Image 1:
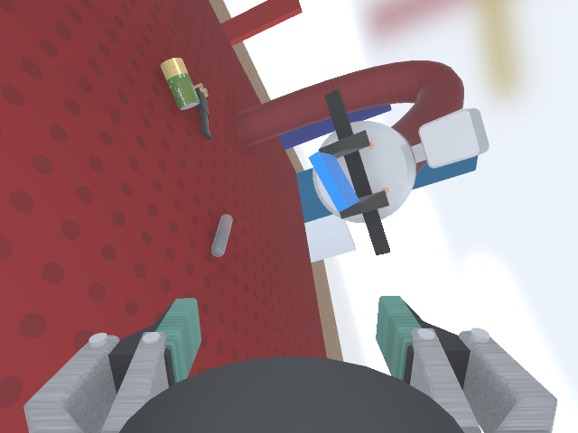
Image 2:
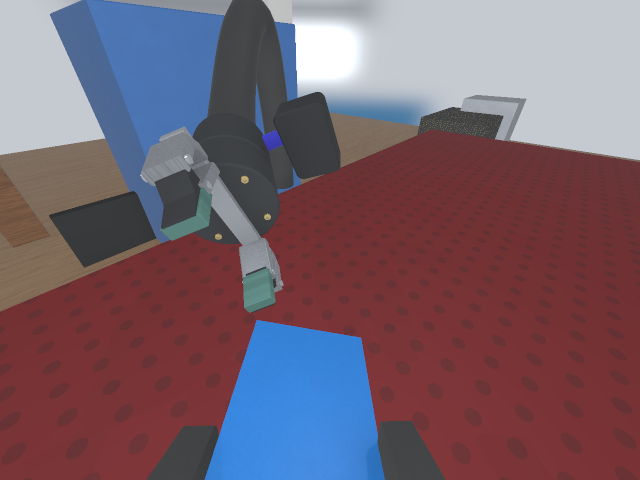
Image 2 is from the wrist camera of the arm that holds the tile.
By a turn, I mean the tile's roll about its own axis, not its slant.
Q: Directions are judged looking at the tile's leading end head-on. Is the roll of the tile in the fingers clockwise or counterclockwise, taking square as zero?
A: Counterclockwise
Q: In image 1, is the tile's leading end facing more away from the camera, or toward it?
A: Toward
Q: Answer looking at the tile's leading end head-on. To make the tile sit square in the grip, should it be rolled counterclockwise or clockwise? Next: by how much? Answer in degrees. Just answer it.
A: 11° clockwise
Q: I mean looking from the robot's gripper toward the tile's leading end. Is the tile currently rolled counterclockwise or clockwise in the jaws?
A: Clockwise
